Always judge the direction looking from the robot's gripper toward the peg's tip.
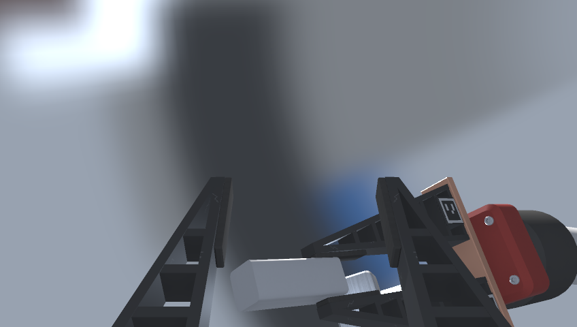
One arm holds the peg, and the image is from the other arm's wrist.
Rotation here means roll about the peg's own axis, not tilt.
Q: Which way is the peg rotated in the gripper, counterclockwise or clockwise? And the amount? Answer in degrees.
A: 3 degrees clockwise
